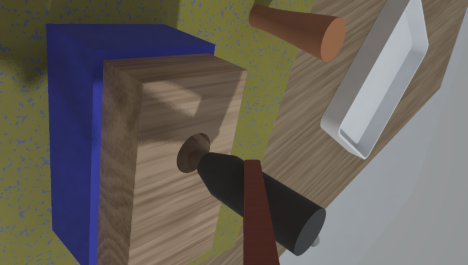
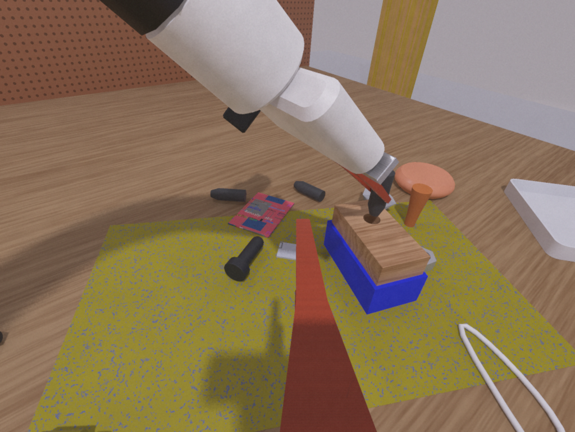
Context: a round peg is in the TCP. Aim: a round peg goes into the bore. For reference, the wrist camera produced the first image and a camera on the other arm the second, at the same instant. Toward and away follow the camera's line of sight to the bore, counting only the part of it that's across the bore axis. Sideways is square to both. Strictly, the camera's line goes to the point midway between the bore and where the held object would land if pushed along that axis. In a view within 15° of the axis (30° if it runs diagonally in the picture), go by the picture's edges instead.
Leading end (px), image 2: (374, 213)
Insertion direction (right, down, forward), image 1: [-0.72, -0.41, 0.56]
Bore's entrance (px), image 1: (194, 153)
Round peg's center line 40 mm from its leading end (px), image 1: (290, 219)
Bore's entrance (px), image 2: (371, 218)
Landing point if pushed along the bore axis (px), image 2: (372, 219)
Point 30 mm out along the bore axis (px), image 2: (378, 194)
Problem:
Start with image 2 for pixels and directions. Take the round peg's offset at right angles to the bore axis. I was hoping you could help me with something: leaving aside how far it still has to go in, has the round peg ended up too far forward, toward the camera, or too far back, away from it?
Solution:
forward
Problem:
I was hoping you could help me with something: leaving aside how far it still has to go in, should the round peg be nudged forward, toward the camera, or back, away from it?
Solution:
back
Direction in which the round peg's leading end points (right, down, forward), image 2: [-0.05, 0.80, 0.60]
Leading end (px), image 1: (206, 163)
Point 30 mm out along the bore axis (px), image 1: (250, 191)
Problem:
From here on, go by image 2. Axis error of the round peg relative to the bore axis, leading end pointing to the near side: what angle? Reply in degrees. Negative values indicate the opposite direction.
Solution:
0
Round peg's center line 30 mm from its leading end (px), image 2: (381, 188)
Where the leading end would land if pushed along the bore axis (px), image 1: (194, 155)
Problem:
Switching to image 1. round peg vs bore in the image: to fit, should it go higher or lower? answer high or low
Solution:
high
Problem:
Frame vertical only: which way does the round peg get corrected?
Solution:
Toward the top
